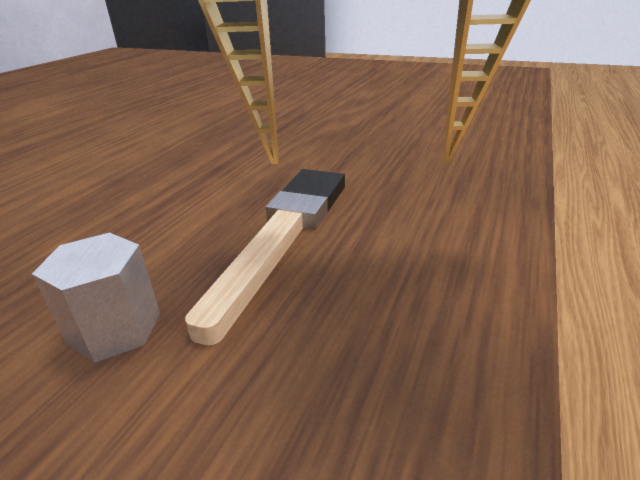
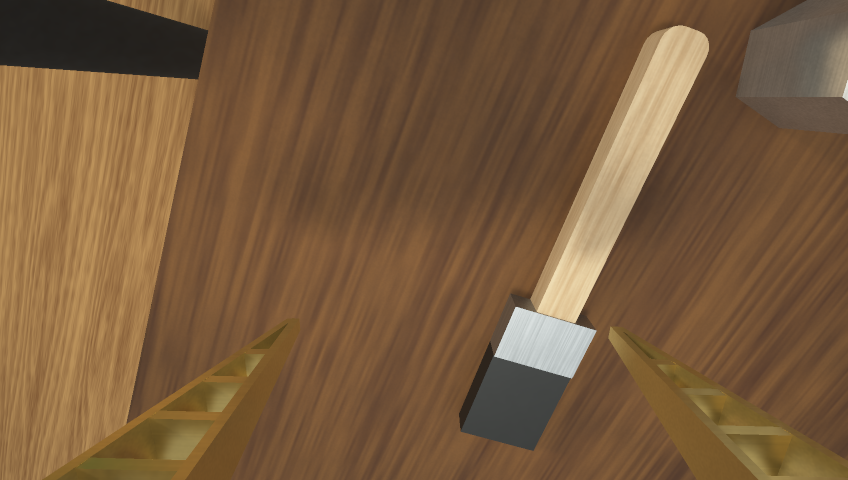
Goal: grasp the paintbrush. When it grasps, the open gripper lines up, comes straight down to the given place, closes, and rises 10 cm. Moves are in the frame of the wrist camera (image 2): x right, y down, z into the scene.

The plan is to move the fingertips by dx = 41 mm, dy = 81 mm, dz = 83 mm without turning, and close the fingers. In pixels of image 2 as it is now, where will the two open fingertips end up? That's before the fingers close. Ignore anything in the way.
(427, 449) and (618, 454)

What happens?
The fingers miss it, and close on air.

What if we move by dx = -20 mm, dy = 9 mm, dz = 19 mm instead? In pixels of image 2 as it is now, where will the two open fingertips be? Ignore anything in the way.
(260, 339) and (531, 346)
